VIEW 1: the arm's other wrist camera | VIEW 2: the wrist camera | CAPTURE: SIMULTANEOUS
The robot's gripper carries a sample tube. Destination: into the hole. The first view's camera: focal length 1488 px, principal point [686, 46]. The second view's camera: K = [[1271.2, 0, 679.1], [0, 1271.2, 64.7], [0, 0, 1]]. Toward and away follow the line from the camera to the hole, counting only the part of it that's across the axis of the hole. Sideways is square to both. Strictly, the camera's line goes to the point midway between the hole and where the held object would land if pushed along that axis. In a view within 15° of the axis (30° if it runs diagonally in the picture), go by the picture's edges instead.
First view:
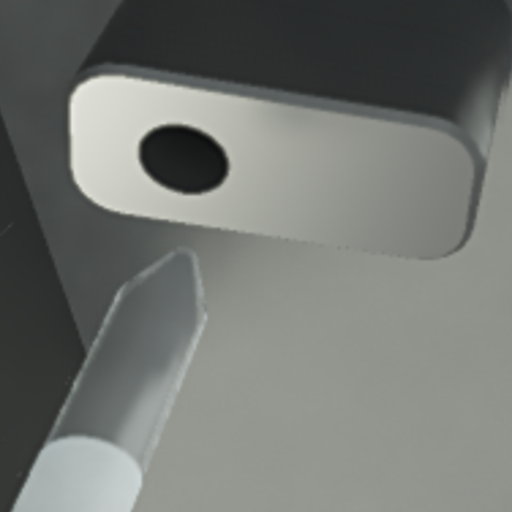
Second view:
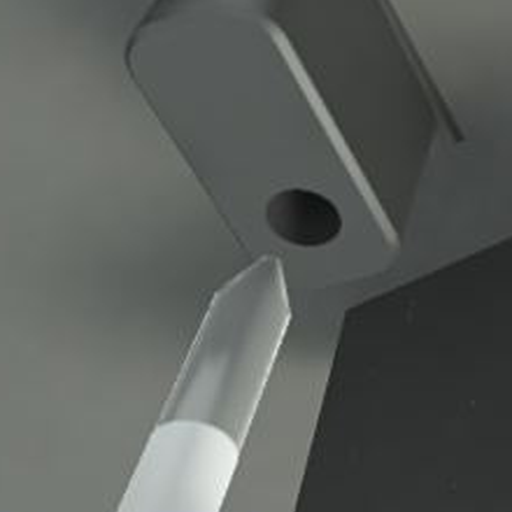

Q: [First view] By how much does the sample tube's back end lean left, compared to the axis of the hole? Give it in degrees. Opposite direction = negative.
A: 0
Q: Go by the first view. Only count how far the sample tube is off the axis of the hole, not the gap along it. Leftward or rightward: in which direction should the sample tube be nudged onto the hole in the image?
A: Leftward
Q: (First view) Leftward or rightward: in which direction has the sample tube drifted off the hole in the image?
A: Rightward
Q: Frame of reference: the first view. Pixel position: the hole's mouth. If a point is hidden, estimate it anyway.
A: [183, 159]
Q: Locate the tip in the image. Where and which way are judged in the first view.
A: [185, 254]
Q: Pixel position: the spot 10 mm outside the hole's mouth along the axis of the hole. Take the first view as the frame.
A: [154, 219]
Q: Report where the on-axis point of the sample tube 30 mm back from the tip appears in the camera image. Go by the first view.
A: [82, 489]
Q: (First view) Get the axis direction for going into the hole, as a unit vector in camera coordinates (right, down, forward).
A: [0.02, -0.56, 0.83]
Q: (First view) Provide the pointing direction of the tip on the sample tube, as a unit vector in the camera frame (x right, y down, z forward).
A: [0.02, -0.56, 0.83]
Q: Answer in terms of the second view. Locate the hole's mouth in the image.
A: [303, 218]
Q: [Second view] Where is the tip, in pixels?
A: [270, 262]
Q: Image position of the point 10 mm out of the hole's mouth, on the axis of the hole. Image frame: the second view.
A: [282, 271]
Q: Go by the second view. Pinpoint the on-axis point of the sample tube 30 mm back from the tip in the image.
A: [187, 465]
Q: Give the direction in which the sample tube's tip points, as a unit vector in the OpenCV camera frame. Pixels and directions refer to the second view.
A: [0.02, -0.56, 0.83]
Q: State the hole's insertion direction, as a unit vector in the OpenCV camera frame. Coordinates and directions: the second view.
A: [0.02, -0.56, 0.83]
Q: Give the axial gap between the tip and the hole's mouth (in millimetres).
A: 13.0 mm
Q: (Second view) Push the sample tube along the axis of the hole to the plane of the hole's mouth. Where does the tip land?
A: [299, 193]
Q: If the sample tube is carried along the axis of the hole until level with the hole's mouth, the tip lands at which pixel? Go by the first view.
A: [220, 175]
